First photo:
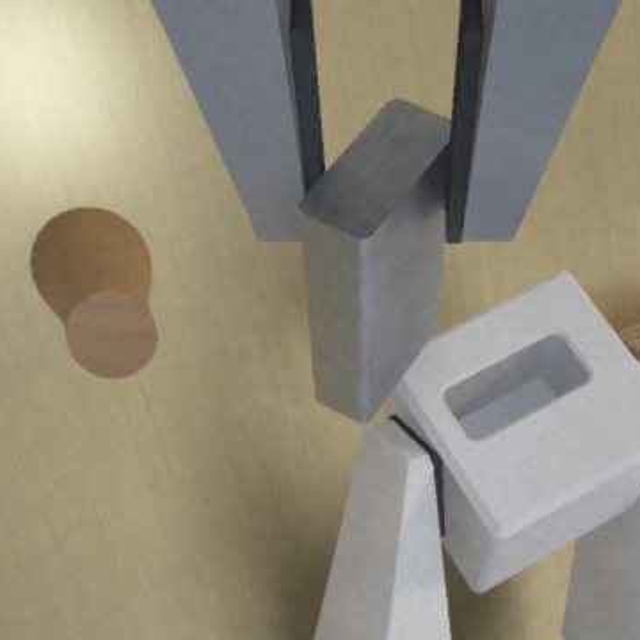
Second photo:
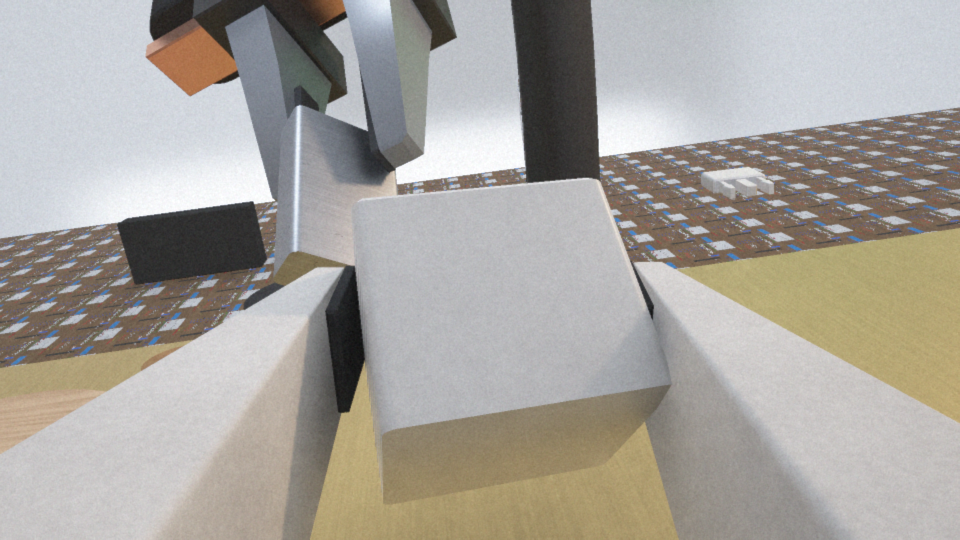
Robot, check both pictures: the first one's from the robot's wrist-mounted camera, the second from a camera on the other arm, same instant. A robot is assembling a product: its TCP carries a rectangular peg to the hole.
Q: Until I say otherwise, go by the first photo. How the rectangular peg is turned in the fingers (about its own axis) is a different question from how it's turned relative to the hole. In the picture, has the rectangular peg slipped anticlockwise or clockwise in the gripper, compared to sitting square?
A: clockwise
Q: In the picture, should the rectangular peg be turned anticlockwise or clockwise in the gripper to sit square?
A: anticlockwise
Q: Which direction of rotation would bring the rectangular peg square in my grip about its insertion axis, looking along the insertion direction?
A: Counterclockwise
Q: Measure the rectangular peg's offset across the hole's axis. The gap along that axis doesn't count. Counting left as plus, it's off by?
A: 21.6 mm
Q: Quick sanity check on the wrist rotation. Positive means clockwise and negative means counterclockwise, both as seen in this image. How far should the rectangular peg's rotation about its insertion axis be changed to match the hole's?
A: 29°
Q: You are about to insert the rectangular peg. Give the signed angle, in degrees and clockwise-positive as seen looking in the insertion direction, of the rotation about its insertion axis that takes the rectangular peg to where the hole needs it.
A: +29°
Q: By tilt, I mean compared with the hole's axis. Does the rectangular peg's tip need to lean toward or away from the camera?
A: It needs to lean away from the camera.
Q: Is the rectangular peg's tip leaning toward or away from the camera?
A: It's leaning toward the camera.
